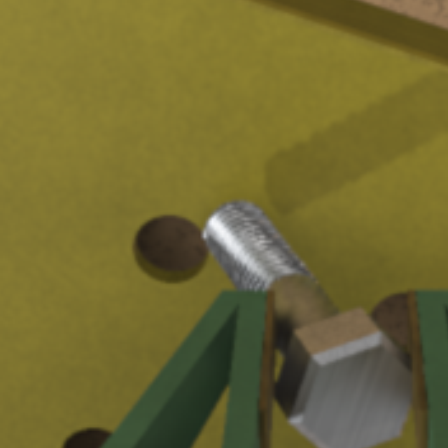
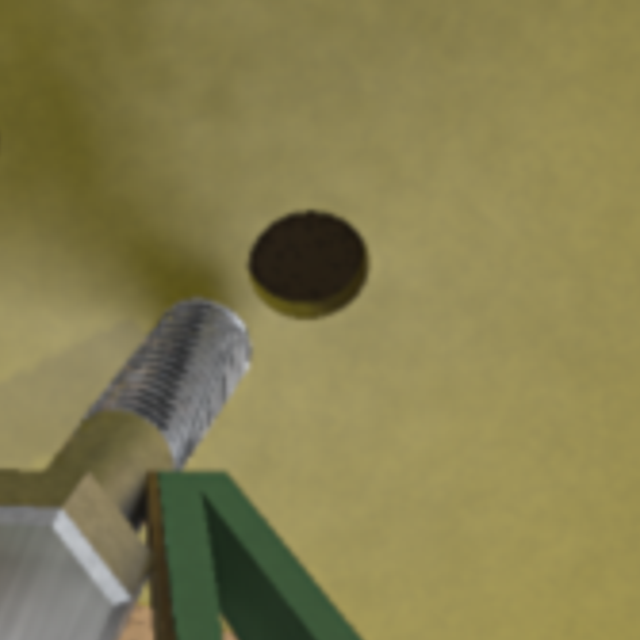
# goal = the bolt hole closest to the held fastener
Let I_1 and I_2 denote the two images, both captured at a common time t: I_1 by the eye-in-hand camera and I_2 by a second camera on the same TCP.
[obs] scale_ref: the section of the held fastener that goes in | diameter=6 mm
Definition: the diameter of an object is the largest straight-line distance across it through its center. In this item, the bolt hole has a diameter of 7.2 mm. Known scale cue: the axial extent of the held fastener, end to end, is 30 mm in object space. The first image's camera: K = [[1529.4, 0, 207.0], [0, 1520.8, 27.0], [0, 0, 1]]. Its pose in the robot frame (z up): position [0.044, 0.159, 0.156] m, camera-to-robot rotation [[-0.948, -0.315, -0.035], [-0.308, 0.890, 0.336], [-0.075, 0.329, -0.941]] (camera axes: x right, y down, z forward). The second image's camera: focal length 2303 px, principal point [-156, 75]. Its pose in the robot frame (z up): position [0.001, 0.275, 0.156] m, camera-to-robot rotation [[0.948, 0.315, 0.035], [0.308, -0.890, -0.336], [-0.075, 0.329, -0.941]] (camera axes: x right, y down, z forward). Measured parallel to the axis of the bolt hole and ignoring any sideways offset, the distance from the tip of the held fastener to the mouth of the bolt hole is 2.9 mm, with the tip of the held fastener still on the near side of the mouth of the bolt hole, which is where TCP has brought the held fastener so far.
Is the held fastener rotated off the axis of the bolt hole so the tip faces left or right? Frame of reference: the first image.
Left

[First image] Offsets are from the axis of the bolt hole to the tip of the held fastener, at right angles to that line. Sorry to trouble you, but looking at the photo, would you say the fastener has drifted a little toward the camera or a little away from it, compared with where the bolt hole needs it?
toward

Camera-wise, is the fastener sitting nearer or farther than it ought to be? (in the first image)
nearer

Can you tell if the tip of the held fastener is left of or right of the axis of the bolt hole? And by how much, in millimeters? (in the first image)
Right, 5.5 mm

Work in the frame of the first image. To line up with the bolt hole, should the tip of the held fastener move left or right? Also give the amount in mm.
Left, 5.5 mm

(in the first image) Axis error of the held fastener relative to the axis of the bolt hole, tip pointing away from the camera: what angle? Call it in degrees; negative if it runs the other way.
4.4
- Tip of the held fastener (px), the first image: [234, 228]
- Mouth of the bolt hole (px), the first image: [170, 249]
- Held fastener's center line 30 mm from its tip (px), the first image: [359, 400]
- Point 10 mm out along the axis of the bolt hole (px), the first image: [159, 302]
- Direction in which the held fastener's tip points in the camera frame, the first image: [-0.29, -0.30, 0.91]
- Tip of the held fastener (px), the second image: [205, 342]
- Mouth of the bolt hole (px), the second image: [308, 265]
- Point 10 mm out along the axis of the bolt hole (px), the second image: [329, 338]
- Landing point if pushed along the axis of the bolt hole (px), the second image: [201, 321]
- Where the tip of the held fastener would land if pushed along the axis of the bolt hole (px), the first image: [236, 214]
